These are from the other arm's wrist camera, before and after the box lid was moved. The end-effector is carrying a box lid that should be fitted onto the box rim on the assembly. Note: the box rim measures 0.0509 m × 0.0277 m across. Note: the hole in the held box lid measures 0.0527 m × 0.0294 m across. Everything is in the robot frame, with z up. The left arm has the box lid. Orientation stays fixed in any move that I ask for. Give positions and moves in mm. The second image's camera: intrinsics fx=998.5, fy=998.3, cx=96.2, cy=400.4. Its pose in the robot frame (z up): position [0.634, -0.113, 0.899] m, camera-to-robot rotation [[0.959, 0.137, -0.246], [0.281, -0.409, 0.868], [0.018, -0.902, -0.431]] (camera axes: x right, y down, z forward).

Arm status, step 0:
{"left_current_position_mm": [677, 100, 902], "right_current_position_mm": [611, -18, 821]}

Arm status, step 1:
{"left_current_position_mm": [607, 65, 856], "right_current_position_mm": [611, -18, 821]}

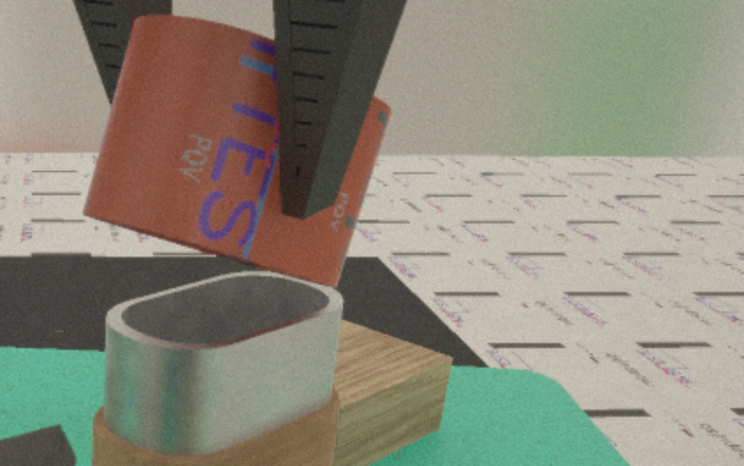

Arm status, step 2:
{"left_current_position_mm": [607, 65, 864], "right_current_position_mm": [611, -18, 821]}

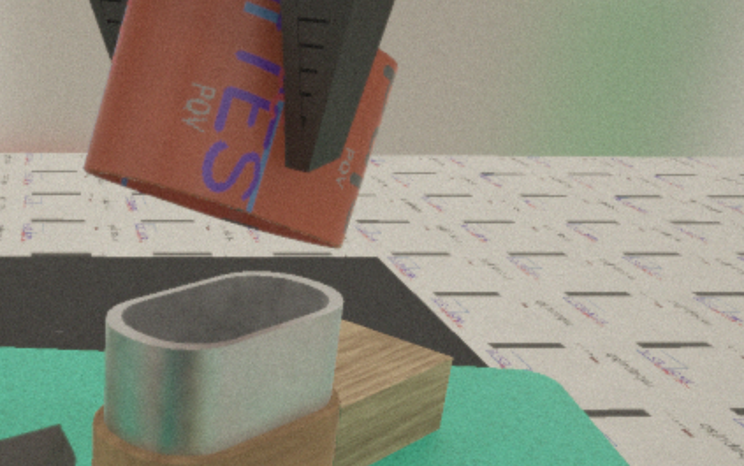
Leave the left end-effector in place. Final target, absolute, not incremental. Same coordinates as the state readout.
[607, 65, 864]
